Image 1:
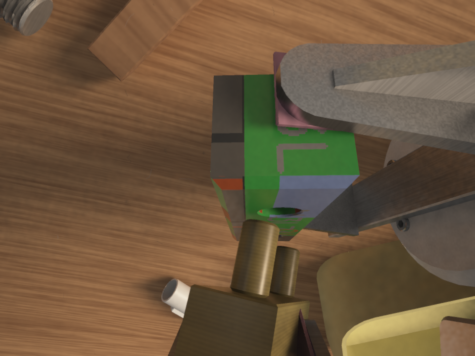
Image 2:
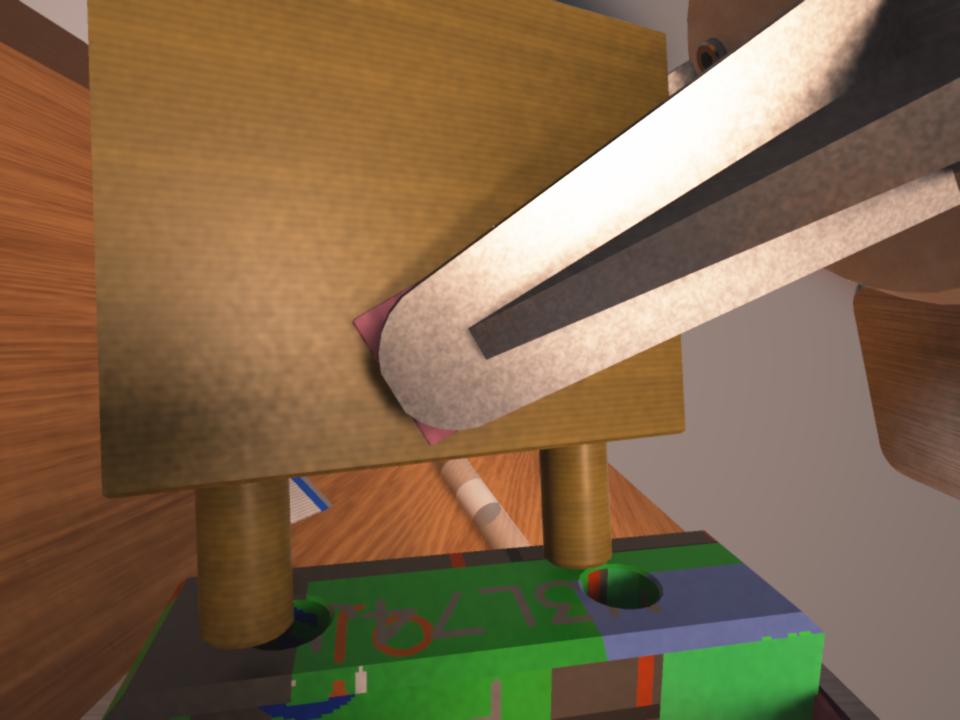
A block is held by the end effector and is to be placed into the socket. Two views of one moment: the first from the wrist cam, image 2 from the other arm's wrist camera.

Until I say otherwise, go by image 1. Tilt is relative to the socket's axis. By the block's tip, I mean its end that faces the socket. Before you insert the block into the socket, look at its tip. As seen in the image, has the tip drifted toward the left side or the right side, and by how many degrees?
The right side, 11.7 degrees
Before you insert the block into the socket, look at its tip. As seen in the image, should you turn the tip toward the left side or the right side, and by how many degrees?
The left side, 11.7 degrees
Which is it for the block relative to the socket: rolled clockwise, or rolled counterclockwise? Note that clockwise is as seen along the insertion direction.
counterclockwise
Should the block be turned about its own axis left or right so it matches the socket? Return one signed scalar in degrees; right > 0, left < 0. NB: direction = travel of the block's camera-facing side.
+16.3
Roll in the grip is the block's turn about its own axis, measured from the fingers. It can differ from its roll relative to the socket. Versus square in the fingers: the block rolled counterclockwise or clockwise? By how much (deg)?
16.3 deg counterclockwise
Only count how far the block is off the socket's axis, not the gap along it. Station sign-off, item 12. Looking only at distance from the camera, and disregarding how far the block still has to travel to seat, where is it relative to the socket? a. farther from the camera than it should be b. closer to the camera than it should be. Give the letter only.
a
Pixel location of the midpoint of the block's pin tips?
(277,238)
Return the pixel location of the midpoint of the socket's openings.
(273,227)
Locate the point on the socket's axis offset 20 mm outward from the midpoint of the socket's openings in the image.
(276,311)
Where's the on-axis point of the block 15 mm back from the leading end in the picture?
(267,297)
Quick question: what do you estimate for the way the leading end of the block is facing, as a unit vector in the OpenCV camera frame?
[0.20, -0.93, 0.31]
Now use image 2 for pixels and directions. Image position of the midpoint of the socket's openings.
(462,601)
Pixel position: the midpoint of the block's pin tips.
(434,591)
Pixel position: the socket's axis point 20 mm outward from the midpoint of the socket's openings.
(461,421)
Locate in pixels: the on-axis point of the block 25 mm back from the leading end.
(424,348)
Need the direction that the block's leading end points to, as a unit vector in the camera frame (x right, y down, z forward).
[0.04, 1.00, -0.02]
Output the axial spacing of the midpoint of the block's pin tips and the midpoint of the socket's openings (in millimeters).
2.4
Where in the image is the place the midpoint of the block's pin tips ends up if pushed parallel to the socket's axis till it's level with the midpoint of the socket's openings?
(435,612)
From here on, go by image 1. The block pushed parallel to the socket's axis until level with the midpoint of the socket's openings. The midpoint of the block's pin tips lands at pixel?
(277,229)
